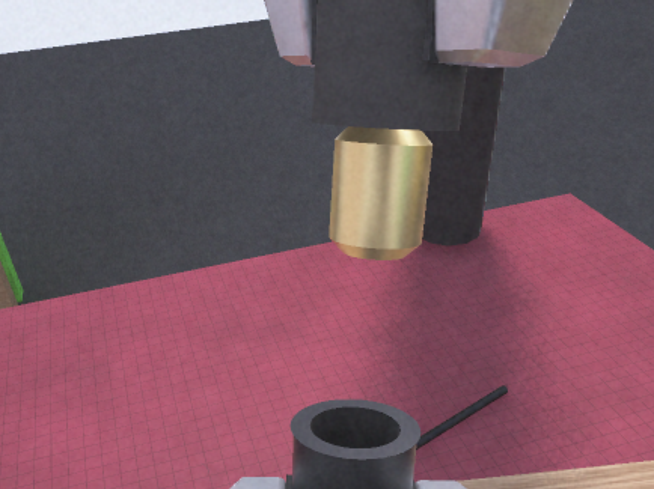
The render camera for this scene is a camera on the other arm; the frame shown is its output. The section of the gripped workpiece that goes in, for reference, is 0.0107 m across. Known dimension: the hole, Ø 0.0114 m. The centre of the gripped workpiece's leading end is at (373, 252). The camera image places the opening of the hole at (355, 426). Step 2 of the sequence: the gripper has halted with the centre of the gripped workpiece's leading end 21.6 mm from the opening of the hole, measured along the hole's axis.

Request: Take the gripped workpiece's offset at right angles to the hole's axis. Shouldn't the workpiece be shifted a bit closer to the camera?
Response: Yes
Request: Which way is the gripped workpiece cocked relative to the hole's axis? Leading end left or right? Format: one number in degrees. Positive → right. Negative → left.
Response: -1
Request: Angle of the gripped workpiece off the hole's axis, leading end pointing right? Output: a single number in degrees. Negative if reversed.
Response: -1
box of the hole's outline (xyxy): [310, 407, 400, 448]
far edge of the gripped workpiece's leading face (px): (374, 246)
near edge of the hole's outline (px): (353, 448)
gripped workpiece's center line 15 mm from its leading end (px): (385, 116)
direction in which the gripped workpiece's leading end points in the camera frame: [-0.05, 0.93, 0.38]
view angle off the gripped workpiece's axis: 78°
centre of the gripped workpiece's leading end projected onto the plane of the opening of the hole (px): (363, 417)
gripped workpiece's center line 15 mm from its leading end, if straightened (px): (382, 116)
